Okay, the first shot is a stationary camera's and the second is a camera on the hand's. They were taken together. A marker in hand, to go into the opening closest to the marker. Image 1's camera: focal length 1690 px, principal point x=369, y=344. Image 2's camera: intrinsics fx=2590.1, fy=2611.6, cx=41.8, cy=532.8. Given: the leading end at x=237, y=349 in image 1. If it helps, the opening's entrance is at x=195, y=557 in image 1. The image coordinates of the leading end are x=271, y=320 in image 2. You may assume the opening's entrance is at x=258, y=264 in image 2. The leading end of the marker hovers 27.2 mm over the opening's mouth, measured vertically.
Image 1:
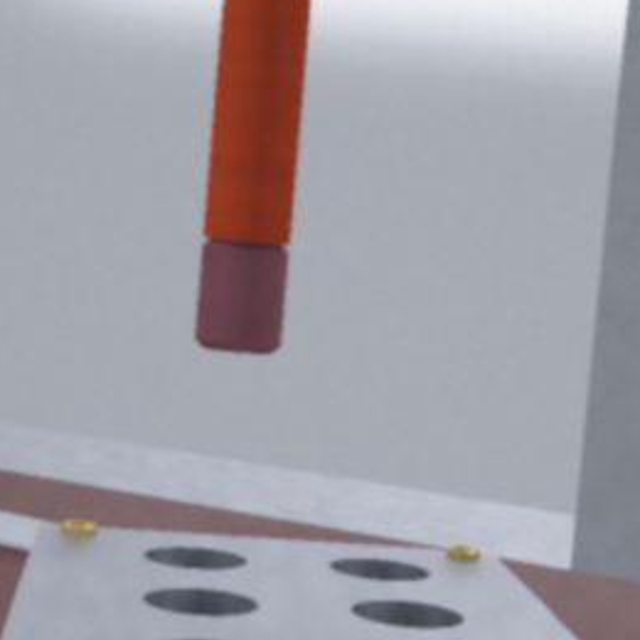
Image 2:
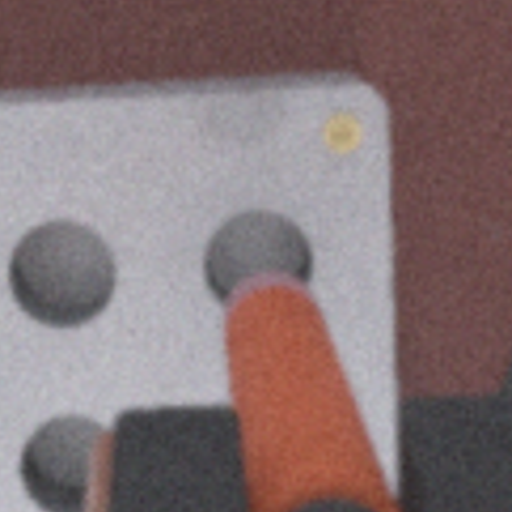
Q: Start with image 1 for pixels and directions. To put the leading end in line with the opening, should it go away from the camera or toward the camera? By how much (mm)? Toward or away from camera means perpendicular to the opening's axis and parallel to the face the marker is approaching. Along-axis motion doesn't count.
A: Toward, 0.7 mm
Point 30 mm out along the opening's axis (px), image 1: x=215, y=326
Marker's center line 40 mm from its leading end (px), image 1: x=264, y=36
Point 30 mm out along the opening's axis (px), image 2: x=266, y=296
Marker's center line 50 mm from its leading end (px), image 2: x=289, y=394
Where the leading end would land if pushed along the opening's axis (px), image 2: x=264, y=289
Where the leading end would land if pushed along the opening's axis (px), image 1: x=219, y=558
